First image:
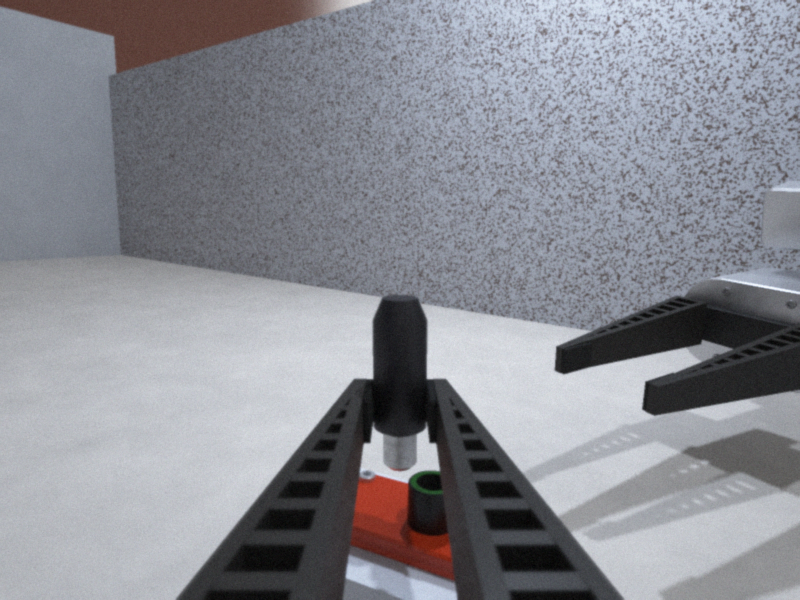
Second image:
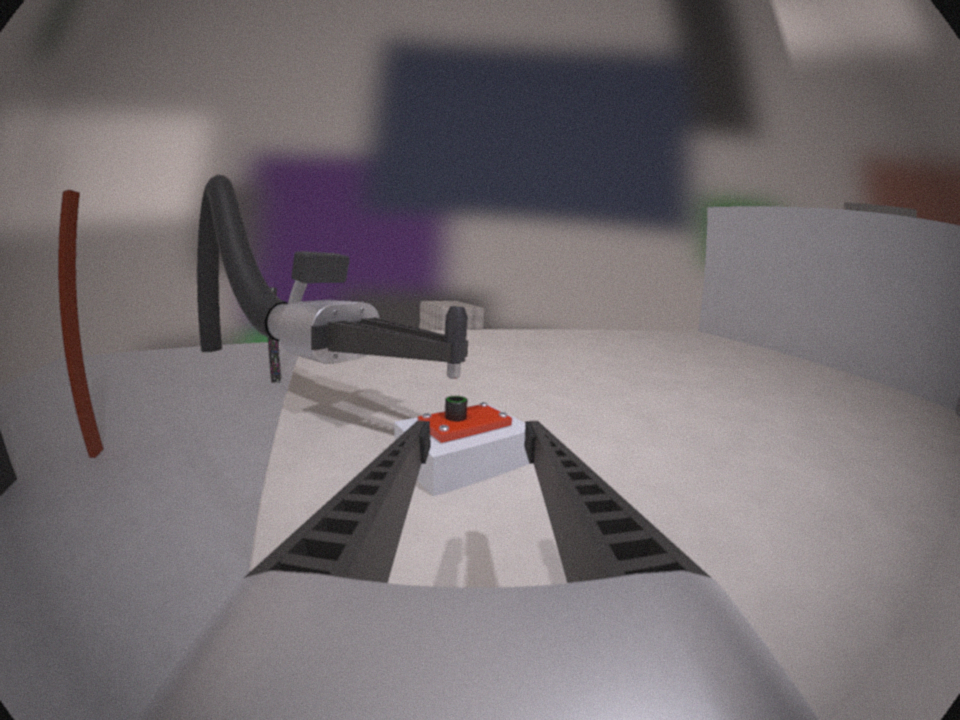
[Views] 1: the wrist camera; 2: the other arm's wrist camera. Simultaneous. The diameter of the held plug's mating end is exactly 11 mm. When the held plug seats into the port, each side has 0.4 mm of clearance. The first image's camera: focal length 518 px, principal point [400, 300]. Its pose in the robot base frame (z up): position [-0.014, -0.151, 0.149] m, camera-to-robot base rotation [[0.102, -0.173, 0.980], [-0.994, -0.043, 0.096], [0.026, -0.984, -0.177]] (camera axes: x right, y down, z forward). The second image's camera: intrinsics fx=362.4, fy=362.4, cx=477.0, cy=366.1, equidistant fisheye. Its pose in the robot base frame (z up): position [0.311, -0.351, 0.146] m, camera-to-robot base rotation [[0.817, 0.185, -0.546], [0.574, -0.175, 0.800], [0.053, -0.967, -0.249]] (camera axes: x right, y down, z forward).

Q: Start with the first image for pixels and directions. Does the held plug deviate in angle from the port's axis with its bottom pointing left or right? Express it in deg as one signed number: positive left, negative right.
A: -1
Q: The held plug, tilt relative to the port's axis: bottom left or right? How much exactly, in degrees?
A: 1 deg right
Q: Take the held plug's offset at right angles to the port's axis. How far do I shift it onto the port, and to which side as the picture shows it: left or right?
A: 11 mm to the right
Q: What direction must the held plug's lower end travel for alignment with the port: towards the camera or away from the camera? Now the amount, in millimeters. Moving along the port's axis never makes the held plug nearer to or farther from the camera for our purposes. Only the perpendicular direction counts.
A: 11 mm away
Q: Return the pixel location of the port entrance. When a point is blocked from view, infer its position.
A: [432, 482]
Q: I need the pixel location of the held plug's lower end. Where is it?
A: [399, 465]
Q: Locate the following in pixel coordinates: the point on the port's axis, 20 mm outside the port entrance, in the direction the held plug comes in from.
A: [435, 428]
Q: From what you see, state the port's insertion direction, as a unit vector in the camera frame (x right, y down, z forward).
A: [-0.03, 0.98, 0.18]
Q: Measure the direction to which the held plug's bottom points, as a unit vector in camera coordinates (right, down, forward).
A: [0.00, 0.98, 0.18]
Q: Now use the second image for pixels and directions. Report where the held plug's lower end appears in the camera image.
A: [453, 377]
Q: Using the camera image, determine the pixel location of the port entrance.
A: [456, 399]
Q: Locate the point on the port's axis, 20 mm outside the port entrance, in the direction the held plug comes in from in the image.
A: [457, 373]
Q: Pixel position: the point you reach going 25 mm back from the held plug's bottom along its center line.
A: [455, 346]
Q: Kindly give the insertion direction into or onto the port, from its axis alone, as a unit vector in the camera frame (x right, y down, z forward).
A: [-0.05, 0.97, 0.25]
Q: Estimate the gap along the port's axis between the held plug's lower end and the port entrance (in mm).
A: 12
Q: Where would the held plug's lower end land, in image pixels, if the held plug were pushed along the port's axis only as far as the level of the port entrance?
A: [452, 392]
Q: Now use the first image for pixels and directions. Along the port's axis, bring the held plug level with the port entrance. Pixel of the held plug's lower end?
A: [399, 498]
